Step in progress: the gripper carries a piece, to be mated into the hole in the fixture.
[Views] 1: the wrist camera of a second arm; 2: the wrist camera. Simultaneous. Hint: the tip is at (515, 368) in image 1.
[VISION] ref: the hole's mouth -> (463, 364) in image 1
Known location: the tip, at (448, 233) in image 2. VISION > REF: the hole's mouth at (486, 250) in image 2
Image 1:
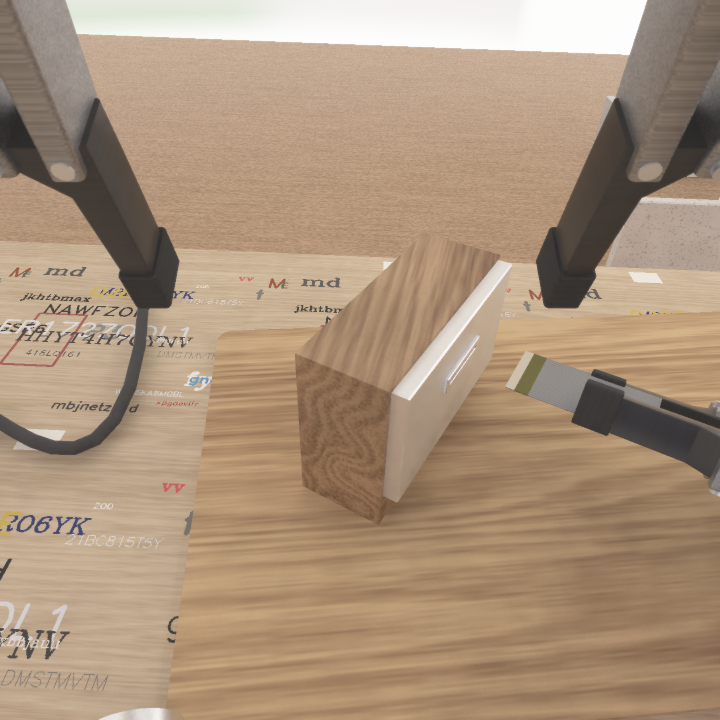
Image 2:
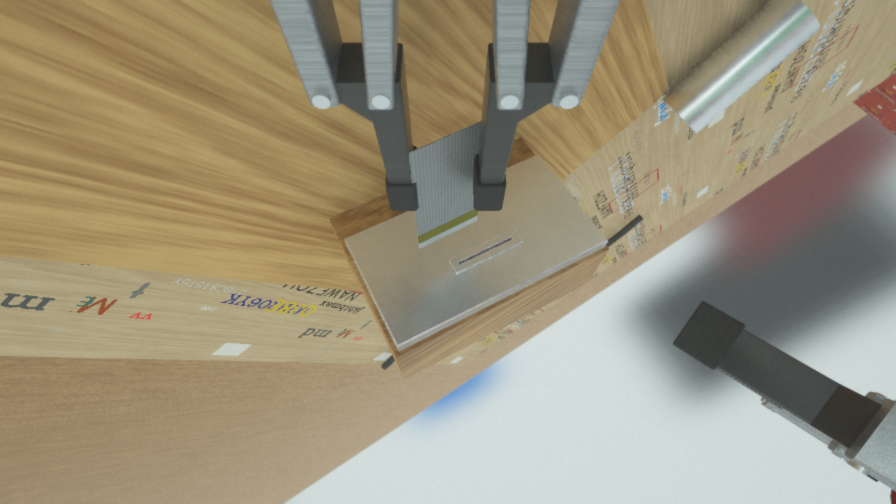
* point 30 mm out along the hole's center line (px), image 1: (531, 389)
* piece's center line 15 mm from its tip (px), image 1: (548, 380)
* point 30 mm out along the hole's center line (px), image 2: (491, 214)
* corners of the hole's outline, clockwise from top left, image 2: (458, 262), (511, 236), (512, 238), (460, 263)
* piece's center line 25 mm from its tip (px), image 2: (448, 199)
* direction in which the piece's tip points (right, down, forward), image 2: [0.00, 0.47, 0.88]
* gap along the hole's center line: 18.9 mm
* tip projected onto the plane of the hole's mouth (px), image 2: (448, 255)
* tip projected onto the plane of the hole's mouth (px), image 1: (475, 354)
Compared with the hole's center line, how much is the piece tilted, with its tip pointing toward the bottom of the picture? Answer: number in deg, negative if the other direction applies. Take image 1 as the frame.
0.0
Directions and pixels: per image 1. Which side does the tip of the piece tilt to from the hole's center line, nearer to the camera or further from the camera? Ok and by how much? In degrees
0.0°
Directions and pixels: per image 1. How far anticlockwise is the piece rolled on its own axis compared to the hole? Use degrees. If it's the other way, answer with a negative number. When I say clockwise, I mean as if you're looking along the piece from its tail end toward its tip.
1.6
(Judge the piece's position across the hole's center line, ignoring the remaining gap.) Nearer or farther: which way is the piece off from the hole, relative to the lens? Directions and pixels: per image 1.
Farther
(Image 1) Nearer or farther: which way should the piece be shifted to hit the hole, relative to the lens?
Nearer
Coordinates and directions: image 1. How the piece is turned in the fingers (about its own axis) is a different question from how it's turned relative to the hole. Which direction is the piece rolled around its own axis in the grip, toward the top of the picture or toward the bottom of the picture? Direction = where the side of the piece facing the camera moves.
down
